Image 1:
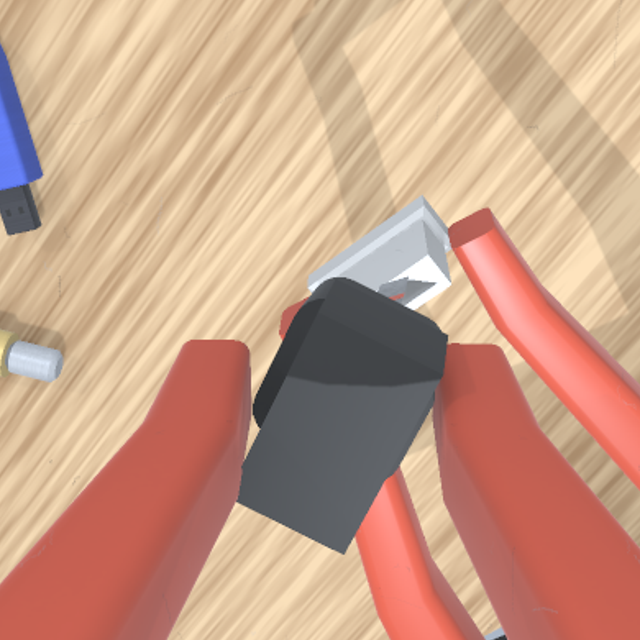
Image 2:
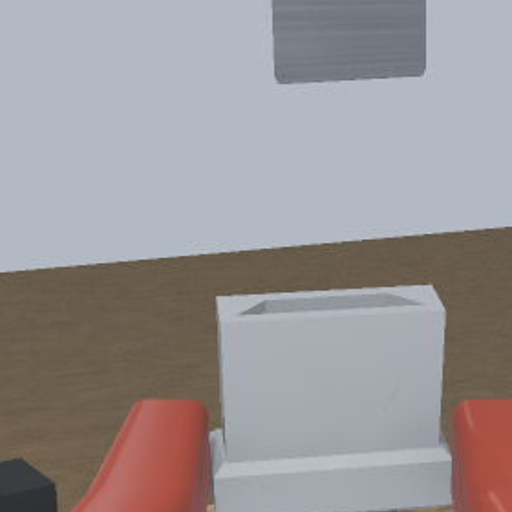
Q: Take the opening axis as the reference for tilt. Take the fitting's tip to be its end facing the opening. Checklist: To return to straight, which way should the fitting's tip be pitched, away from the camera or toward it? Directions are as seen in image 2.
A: The tip should be pitched 11° away from the camera.
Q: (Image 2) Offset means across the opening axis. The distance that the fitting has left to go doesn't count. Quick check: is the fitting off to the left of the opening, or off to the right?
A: It's off to the right.
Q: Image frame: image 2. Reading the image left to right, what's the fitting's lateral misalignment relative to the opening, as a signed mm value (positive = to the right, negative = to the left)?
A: +1.4 mm
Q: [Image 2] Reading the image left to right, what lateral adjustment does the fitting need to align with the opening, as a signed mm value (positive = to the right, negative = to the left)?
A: -1.4 mm
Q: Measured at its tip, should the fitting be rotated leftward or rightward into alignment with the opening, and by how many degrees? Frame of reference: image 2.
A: Leftward, 2°
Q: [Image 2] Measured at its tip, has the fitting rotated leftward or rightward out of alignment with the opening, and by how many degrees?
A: Rightward, 2°
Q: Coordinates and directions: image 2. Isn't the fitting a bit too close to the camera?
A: No
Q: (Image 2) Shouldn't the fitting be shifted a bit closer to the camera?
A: Yes
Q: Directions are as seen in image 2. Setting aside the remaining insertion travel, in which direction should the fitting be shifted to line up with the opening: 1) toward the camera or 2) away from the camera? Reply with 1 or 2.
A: 1
